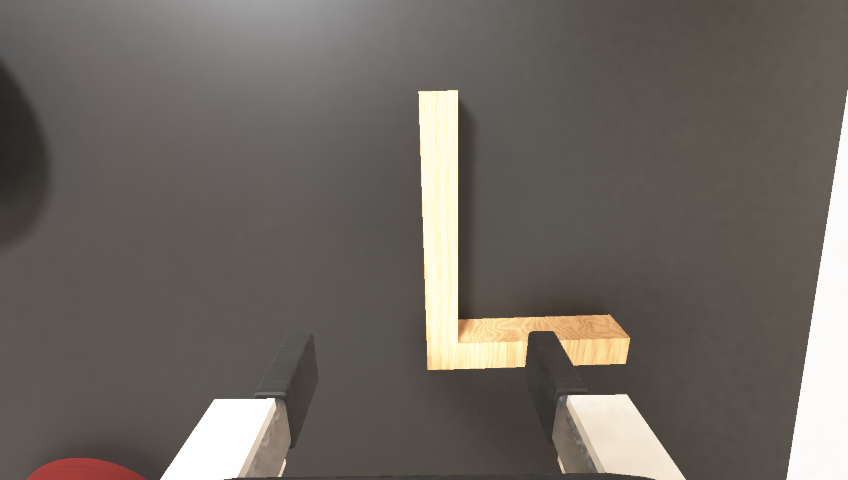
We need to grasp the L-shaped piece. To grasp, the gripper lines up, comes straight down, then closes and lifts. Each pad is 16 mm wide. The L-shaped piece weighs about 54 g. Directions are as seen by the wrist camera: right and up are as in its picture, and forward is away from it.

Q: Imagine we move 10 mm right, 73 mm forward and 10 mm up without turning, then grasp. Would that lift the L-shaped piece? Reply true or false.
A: true

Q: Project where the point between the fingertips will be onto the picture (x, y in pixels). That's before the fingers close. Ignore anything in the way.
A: (442, 293)

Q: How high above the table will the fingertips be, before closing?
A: 21 mm

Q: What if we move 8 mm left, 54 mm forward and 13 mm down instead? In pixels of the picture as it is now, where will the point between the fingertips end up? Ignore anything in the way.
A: (404, 349)

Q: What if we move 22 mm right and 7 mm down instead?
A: (490, 377)

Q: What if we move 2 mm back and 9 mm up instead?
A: (421, 330)

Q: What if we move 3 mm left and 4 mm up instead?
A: (413, 345)

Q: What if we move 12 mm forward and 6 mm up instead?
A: (421, 328)
